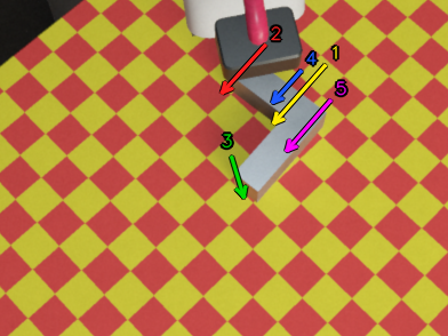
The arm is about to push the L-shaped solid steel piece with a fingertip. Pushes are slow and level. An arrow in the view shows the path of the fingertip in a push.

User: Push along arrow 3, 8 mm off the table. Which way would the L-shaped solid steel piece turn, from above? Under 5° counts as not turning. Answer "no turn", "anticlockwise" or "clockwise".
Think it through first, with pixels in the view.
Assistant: The push goes from [231, 157] to [243, 196].
In the view, it goes mostly down.
The center of mass is at [273, 124].
The push's line passes left of the center of mass.
Pushing down, left of the center of mass, turns it counterclockwise.
Answer: anticlockwise
